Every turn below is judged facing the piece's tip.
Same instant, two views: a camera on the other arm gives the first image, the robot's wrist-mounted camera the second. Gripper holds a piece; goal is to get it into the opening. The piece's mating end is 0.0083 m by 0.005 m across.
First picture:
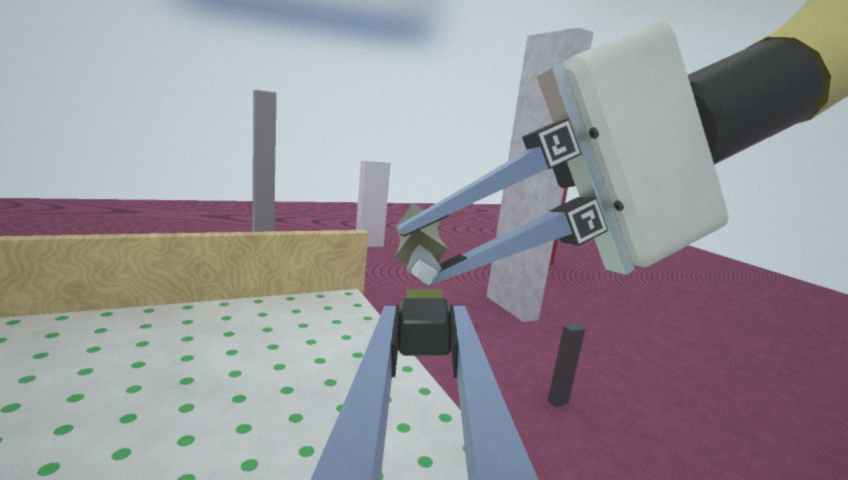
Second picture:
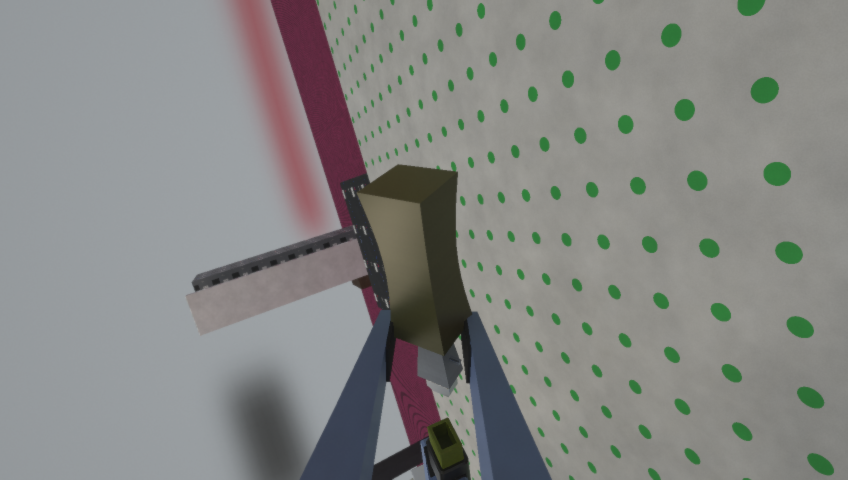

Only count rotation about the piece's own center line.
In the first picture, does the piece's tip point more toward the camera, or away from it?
toward
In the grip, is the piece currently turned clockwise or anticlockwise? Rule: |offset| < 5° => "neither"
anticlockwise
